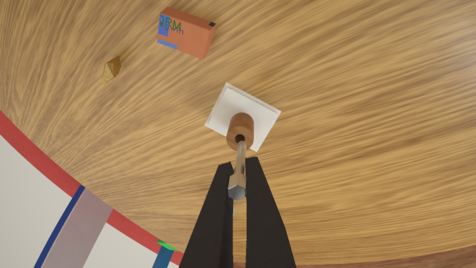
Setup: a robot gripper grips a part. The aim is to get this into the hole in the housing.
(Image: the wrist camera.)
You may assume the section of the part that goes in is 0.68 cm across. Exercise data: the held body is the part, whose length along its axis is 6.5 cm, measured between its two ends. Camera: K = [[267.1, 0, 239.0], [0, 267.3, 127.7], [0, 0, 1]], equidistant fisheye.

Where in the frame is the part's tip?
(242, 144)
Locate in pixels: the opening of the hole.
(239, 139)
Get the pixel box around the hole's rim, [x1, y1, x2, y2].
[234, 134, 245, 143]
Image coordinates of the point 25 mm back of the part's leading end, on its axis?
(240, 160)
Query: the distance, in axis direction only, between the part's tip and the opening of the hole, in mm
10
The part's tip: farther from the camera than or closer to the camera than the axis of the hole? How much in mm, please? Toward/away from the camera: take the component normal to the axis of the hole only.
0 mm
